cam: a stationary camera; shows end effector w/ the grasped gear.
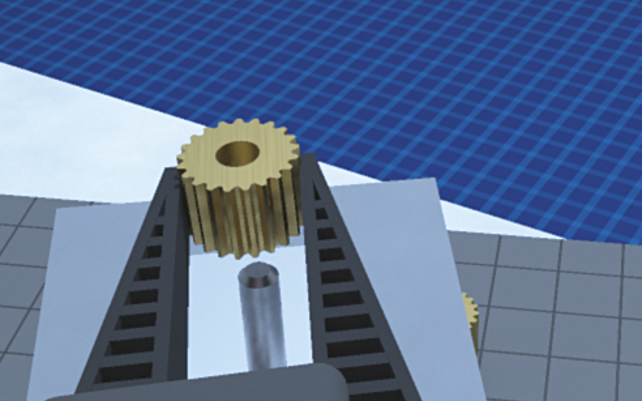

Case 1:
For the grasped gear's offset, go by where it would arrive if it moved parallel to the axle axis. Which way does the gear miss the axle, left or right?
left

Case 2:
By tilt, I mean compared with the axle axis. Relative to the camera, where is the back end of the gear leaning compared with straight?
Toward the camera

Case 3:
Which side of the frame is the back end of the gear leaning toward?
Left

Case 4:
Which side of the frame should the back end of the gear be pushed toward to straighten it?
Right

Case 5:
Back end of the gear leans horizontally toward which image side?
Left
